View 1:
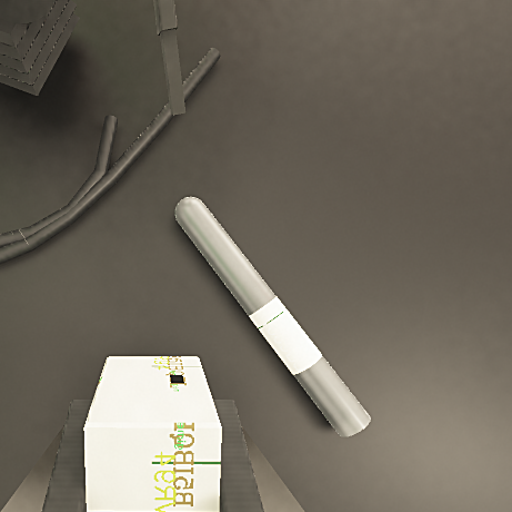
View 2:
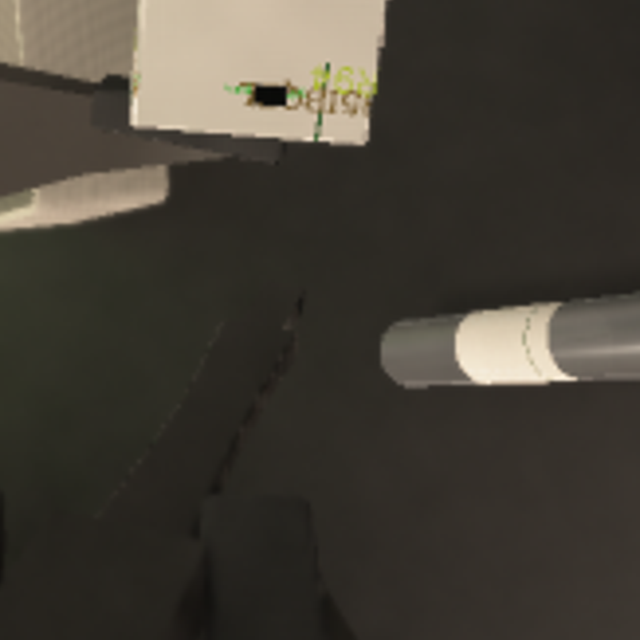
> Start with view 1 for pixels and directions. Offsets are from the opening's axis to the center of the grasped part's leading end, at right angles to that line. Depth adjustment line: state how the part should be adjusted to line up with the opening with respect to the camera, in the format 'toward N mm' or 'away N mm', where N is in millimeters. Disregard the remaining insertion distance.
away 3.5 mm

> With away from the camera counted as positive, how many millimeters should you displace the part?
3.5 mm

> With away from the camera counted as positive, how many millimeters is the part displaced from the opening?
-3.5 mm

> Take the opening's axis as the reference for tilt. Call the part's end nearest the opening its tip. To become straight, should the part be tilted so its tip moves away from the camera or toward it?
It should be tilted so its tip moves toward the camera.

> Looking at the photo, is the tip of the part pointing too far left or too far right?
It's pointing too far right.

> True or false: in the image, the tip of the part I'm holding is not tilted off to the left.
True
